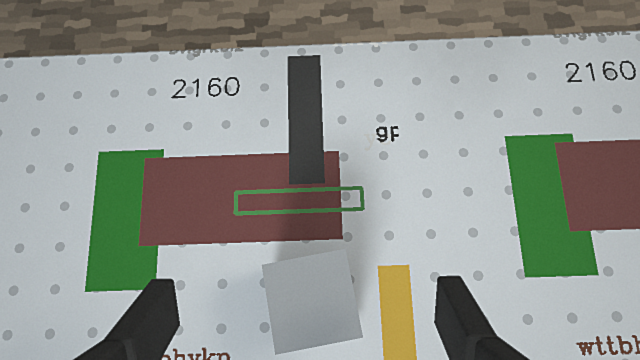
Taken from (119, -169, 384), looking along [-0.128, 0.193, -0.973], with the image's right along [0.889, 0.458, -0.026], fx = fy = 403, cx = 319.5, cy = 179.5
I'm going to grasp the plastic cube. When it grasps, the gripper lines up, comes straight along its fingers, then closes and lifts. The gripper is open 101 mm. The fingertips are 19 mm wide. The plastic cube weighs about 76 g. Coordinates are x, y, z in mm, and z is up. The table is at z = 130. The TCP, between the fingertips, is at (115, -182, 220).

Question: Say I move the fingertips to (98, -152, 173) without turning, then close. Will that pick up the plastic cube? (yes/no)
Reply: no

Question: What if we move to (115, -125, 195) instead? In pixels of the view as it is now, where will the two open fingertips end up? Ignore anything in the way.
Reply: (259, 187) and (471, 184)
